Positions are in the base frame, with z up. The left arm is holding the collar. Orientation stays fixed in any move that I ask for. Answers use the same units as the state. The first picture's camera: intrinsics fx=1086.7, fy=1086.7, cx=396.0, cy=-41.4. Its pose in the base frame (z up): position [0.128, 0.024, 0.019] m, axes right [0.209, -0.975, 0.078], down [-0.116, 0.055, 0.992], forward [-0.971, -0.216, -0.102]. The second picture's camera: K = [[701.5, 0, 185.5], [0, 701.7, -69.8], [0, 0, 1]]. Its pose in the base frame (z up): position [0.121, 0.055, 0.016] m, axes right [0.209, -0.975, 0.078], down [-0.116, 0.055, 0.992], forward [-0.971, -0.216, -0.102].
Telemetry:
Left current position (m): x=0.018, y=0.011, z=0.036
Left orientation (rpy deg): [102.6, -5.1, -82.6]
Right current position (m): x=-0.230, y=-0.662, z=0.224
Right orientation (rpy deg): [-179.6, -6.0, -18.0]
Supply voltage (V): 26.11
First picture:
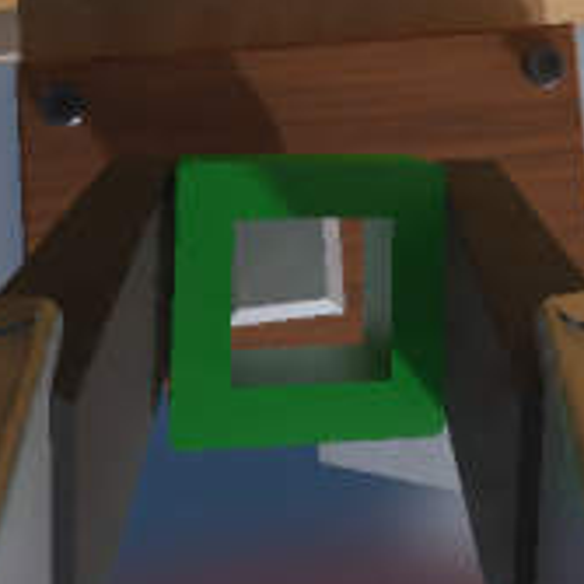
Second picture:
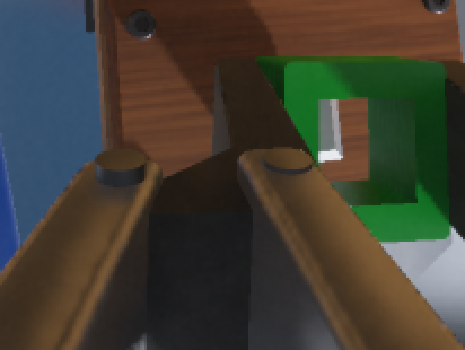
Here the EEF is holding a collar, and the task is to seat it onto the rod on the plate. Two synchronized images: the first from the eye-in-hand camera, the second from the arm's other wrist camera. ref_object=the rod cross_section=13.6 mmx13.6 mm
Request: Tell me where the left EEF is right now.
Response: x=0.018, y=0.011, z=0.036
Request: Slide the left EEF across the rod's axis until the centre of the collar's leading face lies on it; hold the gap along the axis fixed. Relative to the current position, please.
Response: x=0.000, y=0.001, z=-0.001
